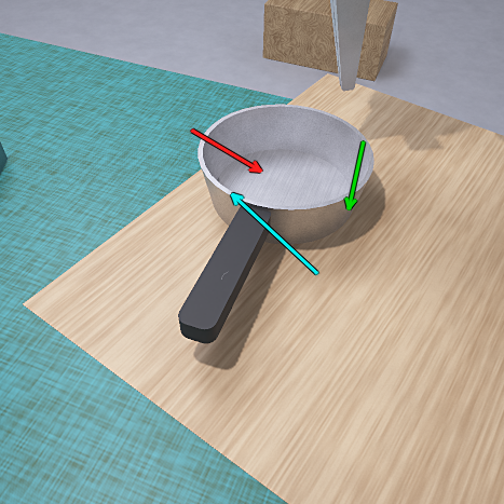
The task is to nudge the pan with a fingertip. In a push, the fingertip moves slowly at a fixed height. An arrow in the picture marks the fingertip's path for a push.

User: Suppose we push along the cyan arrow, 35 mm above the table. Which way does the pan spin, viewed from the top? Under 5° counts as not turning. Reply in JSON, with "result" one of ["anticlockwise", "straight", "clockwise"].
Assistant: {"result": "clockwise"}
